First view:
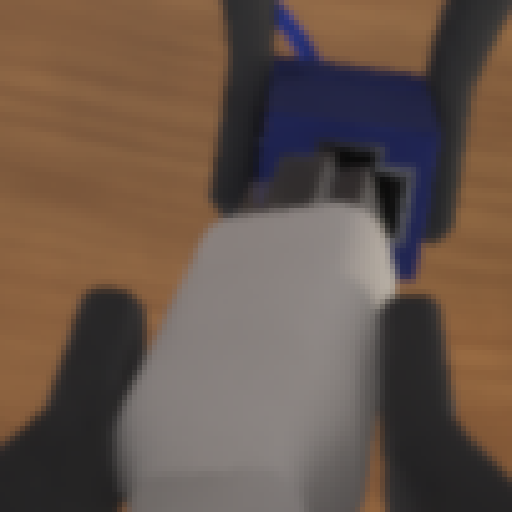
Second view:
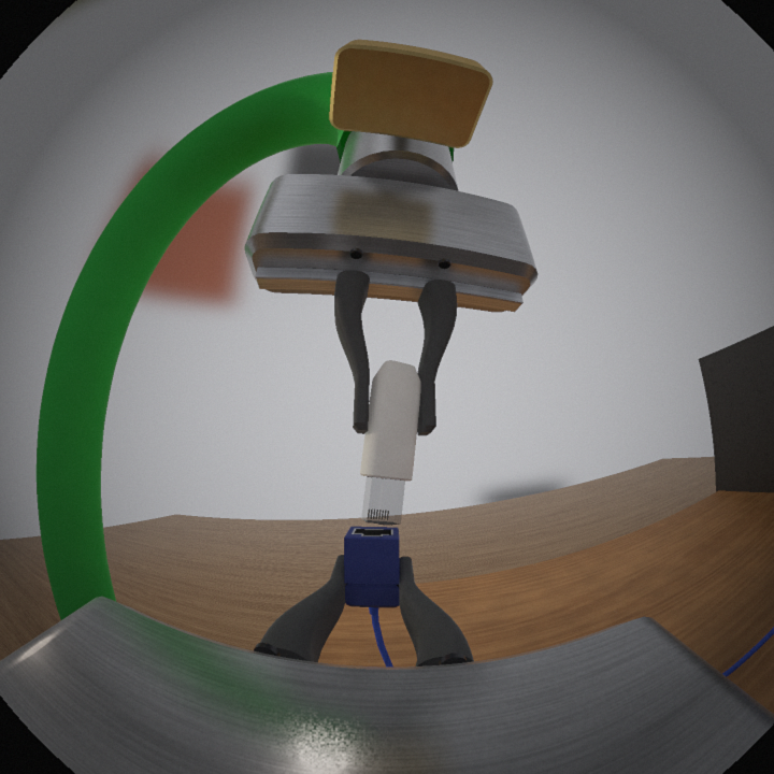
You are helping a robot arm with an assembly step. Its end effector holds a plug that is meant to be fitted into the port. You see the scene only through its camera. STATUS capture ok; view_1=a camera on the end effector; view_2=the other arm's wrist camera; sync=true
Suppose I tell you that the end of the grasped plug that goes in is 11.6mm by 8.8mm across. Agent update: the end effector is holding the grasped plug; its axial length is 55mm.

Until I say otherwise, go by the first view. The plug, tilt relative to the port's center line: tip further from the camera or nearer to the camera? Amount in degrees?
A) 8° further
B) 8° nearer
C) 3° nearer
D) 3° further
C

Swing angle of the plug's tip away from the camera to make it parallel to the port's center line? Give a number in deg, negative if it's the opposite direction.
+3

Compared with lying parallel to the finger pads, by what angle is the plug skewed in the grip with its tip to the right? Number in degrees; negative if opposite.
+6

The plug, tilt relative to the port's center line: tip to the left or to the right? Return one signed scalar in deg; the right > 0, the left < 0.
+7

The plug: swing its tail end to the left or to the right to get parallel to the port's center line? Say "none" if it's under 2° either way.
right

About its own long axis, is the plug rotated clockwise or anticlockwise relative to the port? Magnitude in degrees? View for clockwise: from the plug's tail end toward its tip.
anticlockwise, 20°

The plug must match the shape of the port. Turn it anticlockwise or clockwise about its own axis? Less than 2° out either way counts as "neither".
clockwise

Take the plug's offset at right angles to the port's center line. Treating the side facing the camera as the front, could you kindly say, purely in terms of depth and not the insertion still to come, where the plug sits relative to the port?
In front of it

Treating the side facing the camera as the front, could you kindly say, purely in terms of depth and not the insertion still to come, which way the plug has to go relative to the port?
Toward the back

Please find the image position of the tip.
(317, 203)

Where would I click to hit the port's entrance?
(342, 200)

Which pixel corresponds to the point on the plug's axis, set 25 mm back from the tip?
(282, 318)

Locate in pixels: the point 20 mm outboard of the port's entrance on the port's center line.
(346, 275)

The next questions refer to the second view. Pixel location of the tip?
(380, 522)

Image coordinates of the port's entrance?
(373, 531)

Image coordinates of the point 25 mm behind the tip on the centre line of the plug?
(389, 449)

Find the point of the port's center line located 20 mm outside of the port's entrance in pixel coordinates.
(373, 473)

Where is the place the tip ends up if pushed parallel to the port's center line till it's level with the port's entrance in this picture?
(380, 532)

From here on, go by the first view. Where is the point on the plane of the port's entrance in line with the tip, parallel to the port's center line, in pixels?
(317, 191)

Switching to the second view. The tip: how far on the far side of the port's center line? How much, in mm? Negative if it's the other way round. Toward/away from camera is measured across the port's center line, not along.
-0.7
